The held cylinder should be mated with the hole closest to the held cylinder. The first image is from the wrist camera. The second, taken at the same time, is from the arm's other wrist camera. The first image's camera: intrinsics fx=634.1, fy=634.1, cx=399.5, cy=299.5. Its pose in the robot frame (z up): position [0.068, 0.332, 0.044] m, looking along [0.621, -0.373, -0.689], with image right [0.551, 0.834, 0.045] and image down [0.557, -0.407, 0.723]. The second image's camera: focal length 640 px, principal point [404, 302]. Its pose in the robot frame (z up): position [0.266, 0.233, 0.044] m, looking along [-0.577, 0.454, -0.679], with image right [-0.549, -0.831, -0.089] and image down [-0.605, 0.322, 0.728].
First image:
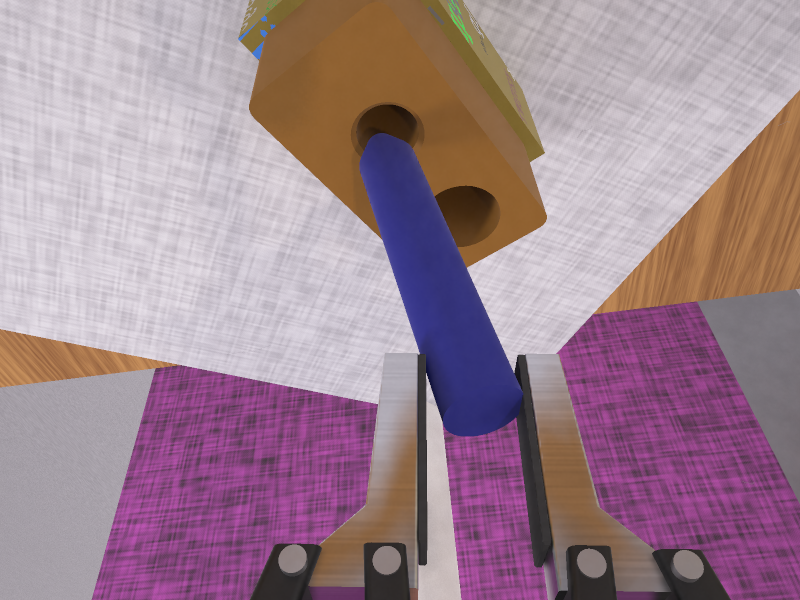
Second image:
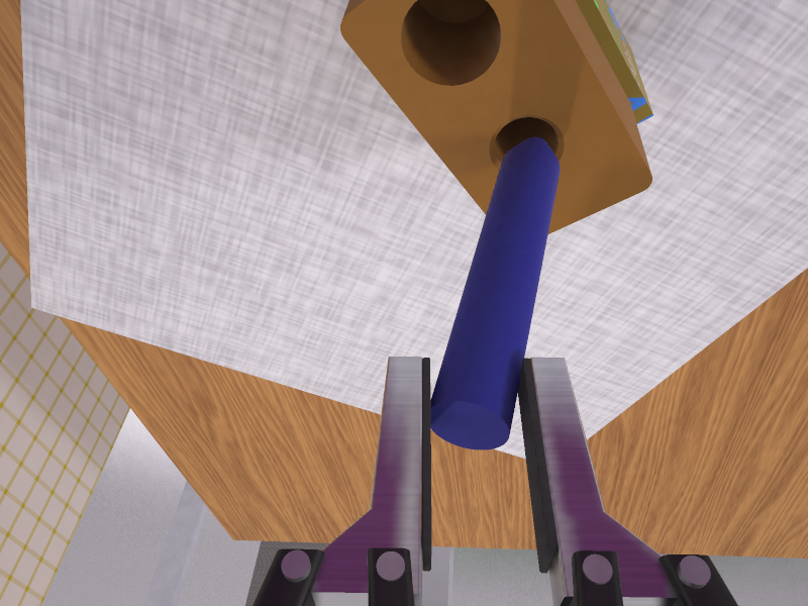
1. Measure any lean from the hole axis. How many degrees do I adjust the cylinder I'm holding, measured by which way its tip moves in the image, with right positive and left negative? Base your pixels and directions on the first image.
11°
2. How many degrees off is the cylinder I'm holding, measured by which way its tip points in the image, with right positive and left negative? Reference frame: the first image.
-11°
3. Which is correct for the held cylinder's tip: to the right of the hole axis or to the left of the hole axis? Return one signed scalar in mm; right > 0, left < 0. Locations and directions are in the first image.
-2.3
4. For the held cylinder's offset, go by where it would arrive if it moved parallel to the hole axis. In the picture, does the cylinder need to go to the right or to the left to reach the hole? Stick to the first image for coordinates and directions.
It needs to go to the right.
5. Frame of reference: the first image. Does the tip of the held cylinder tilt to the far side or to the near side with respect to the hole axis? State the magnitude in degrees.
Far side, 1 degree
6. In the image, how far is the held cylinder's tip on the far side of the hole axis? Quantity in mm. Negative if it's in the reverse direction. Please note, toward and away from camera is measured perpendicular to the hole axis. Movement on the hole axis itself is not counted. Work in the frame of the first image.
1.5
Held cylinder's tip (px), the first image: [380, 145]
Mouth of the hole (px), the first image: [387, 135]
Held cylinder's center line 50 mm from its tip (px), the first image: [421, 249]
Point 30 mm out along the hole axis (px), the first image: [391, 194]
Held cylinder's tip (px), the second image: [535, 149]
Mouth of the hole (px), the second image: [526, 148]
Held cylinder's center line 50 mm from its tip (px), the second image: [508, 259]
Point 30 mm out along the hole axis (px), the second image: [530, 209]
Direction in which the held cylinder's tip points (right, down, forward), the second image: [0.27, -0.71, 0.65]
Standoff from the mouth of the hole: 2.7 mm
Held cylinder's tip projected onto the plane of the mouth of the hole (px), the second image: [534, 144]
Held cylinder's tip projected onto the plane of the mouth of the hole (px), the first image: [380, 140]
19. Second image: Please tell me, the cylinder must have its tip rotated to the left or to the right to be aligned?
To the left.
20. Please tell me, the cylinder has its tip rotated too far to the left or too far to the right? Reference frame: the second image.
Too far to the right.
